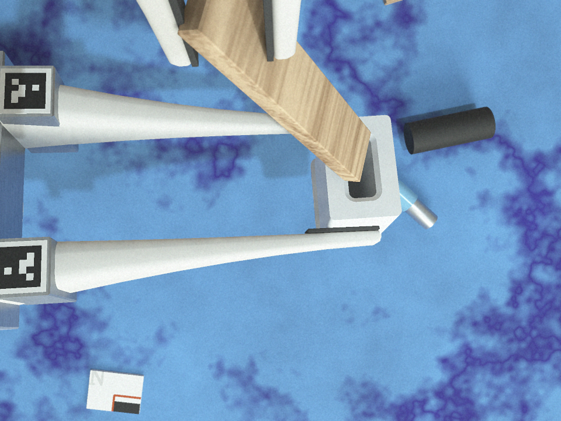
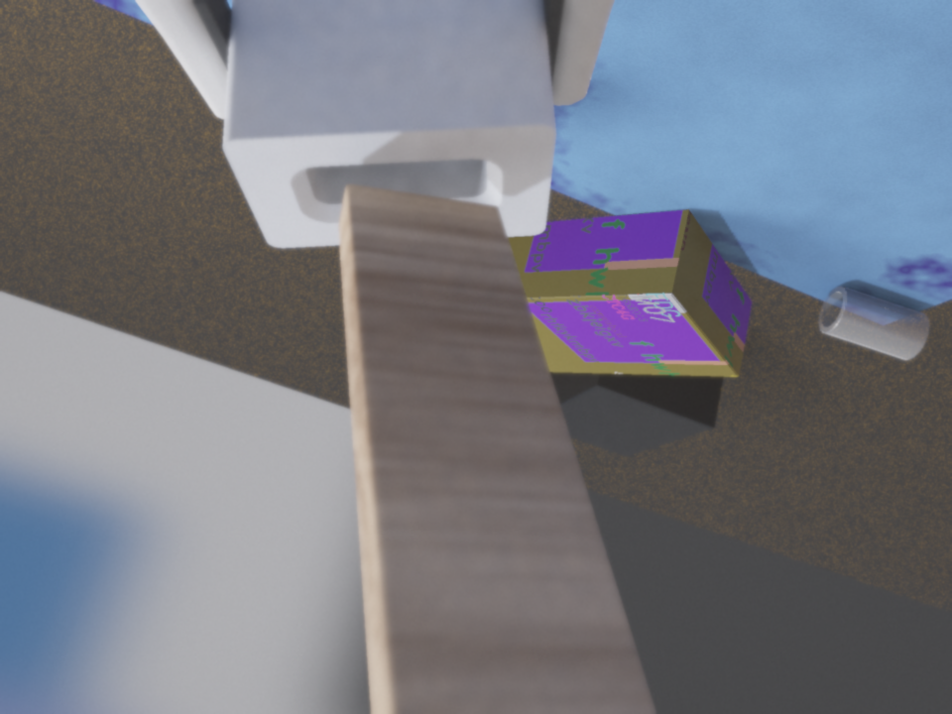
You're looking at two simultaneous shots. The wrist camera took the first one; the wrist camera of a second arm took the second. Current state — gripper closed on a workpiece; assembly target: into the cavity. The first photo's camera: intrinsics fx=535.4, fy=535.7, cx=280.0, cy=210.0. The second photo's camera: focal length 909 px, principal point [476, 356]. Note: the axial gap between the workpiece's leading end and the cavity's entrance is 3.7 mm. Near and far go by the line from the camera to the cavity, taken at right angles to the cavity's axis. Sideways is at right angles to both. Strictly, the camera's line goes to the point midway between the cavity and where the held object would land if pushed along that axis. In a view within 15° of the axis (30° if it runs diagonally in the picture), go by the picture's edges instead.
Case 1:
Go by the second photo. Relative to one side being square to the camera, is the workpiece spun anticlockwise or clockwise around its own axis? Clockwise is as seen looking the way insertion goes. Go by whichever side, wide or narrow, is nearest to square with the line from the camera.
Clockwise

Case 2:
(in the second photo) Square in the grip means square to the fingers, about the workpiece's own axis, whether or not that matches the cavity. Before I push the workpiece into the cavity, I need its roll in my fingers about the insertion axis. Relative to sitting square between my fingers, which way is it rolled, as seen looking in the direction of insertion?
Clockwise

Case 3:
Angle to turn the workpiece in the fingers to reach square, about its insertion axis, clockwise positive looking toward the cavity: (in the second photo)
-20°

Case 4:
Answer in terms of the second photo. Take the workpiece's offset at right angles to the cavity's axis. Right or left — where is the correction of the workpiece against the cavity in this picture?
Left

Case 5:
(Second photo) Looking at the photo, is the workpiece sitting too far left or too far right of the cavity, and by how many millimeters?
Too far right, 2 mm

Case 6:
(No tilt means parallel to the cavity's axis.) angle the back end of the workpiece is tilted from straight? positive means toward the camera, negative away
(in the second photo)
+27°

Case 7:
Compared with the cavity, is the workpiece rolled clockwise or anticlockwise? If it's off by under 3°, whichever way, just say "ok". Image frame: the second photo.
Clockwise

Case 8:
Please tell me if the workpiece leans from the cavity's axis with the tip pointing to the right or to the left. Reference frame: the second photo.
Left

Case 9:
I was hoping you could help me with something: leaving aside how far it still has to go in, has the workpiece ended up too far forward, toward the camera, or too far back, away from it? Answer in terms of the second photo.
forward

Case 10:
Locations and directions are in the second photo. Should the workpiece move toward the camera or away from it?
away
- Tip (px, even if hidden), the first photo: [357, 156]
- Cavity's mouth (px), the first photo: [360, 166]
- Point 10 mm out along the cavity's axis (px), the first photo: [365, 156]
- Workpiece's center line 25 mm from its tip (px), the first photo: [327, 125]
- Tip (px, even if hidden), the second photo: [418, 214]
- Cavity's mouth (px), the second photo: [398, 192]
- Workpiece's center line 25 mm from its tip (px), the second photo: [447, 365]
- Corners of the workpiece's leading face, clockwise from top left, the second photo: [349, 185], [493, 206], [482, 241], [342, 223]
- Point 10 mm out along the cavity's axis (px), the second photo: [400, 271]
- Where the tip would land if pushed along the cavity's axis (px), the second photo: [417, 185]
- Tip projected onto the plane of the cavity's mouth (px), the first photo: [356, 160]

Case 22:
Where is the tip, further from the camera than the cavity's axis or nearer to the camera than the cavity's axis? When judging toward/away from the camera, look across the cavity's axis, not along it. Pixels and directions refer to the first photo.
Further

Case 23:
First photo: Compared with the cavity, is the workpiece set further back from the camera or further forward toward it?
Further back

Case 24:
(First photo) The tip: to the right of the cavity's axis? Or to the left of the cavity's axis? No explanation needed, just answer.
Left

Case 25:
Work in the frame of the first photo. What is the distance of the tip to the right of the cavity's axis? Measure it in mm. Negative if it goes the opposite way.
-2
